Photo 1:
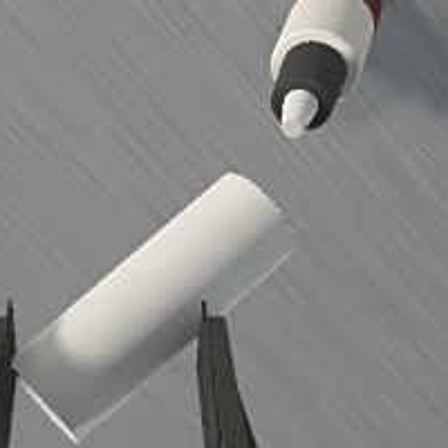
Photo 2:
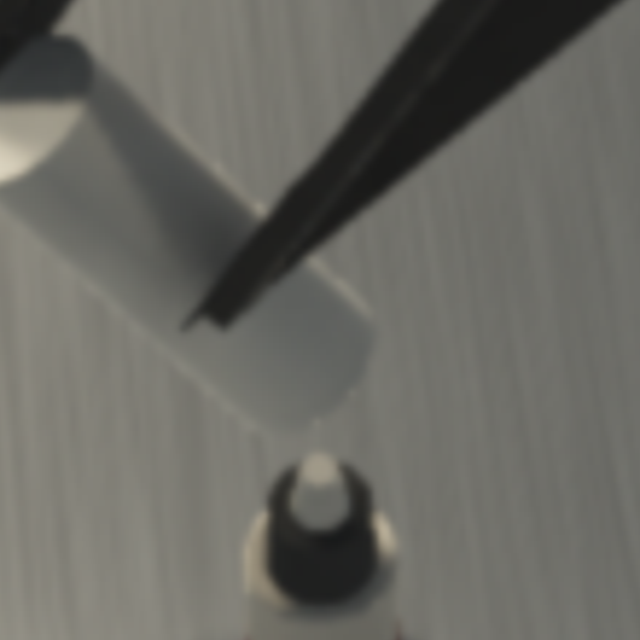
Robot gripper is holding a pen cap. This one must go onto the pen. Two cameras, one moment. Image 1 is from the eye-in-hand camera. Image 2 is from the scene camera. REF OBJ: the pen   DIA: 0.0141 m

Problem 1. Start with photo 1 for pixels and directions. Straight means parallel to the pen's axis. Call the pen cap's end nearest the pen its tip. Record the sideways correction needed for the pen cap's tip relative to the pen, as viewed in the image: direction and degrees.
Left, 26.7°

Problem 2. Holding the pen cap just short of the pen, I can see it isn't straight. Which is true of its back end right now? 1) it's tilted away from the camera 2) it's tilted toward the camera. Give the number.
1

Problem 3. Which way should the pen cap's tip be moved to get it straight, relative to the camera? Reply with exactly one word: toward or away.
away

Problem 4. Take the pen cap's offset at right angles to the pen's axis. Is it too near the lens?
No

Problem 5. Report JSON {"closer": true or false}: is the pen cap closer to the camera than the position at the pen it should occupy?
{"closer": false}
